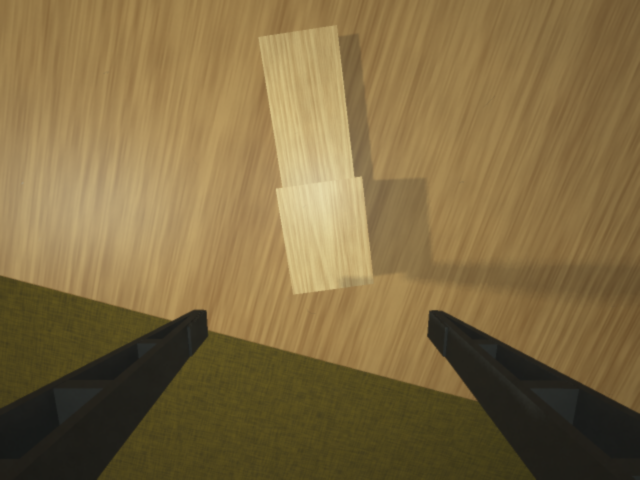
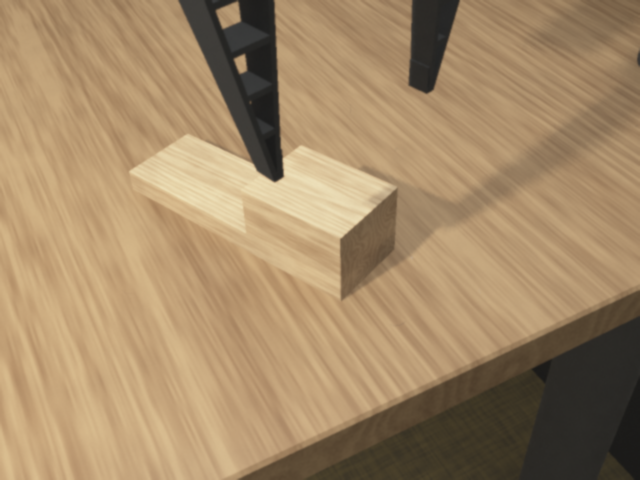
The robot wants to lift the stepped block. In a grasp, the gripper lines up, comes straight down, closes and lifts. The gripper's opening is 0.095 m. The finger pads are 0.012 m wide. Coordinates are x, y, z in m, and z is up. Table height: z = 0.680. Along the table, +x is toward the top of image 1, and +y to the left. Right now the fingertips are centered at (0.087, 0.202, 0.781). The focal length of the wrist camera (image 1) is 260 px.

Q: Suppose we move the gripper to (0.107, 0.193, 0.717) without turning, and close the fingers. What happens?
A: It's held firmly, and lifts cleanly.

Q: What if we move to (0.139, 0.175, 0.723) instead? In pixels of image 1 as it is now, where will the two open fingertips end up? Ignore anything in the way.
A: (284, 200) and (438, 201)

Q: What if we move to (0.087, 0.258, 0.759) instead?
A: (114, 303) and (300, 303)
